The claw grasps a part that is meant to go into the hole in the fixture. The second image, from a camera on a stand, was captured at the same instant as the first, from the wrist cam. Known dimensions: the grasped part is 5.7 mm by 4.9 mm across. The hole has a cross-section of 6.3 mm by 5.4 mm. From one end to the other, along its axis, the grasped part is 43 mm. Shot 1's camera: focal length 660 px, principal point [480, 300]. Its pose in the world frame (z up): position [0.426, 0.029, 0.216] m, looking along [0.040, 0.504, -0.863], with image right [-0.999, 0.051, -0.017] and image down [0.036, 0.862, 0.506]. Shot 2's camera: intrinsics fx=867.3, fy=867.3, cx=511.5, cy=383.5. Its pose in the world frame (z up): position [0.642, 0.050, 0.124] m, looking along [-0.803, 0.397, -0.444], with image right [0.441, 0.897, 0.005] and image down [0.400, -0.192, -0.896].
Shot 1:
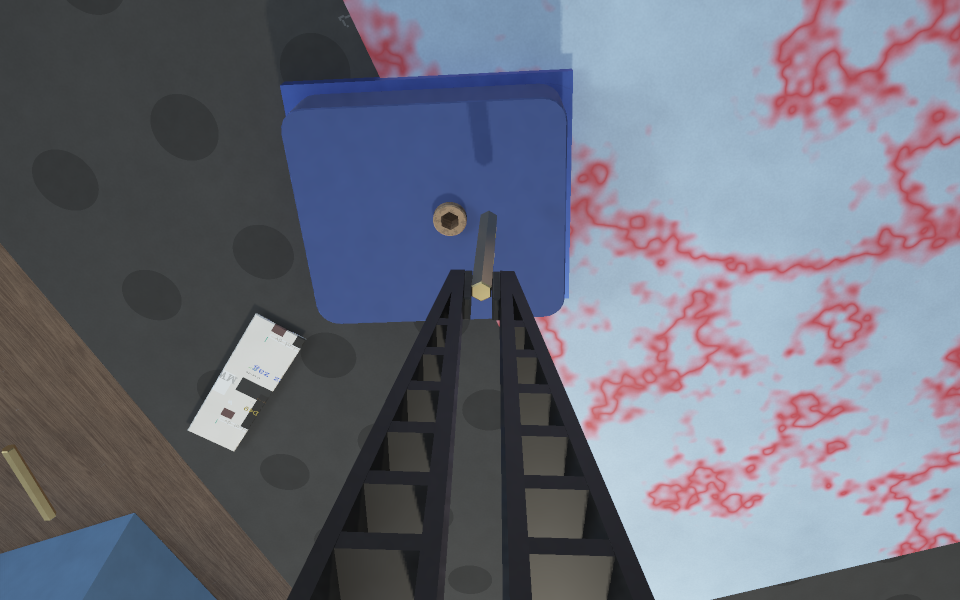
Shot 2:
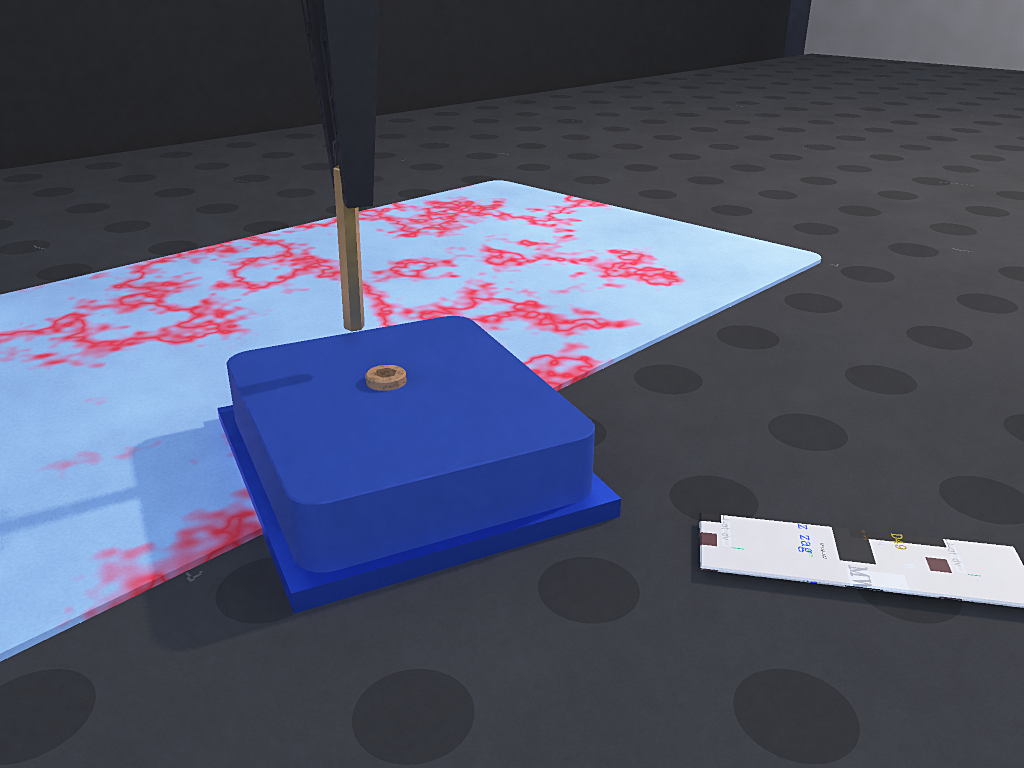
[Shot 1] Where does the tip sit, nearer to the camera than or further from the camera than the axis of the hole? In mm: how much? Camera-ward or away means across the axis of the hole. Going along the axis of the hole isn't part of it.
Nearer, 6 mm
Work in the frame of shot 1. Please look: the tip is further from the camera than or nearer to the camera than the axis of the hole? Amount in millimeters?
Nearer, 6 mm
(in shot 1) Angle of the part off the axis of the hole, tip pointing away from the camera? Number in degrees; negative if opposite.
-1
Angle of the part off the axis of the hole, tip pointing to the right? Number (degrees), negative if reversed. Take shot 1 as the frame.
2
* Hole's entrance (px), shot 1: [449, 221]
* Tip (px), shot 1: [488, 218]
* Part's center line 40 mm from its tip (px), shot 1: [481, 285]
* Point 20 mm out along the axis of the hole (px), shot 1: [445, 249]
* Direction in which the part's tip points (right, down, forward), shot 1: [0.05, -0.52, 0.86]
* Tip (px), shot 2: [354, 327]
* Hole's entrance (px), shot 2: [385, 372]
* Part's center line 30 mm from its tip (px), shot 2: [347, 219]
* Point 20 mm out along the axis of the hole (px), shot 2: [380, 301]
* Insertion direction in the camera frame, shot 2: [-0.01, 0.90, 0.44]
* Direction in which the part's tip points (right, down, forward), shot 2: [-0.03, 0.88, 0.47]
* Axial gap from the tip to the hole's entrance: 9 mm
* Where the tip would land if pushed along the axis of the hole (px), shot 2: [356, 357]
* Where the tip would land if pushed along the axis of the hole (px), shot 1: [488, 207]
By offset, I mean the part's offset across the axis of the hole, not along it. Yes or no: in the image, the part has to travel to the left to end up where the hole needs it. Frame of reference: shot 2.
No
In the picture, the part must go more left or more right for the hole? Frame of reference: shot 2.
More right
